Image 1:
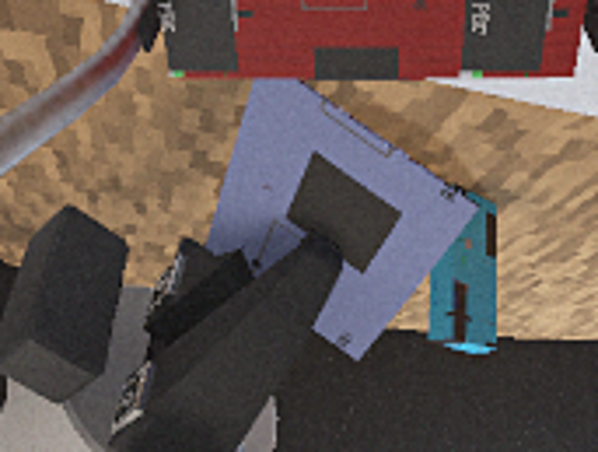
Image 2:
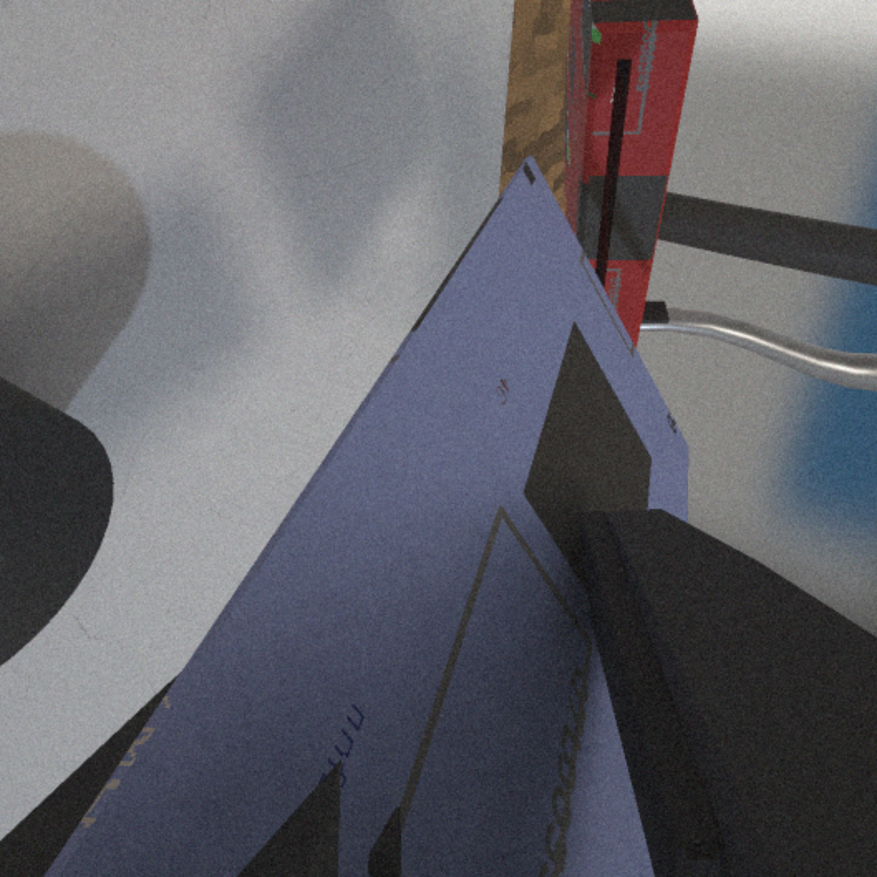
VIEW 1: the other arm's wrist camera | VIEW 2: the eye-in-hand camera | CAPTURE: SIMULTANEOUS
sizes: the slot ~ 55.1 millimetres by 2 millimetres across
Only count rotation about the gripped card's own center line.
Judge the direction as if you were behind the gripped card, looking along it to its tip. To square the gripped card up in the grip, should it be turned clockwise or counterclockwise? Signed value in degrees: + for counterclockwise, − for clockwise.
-26

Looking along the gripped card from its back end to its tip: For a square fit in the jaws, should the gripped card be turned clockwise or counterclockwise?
Clockwise

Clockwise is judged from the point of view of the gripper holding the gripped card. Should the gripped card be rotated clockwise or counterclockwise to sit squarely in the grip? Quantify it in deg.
26° clockwise

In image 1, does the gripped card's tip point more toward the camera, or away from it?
Toward

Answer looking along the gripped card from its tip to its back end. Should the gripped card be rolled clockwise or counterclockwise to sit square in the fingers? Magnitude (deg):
26° counterclockwise
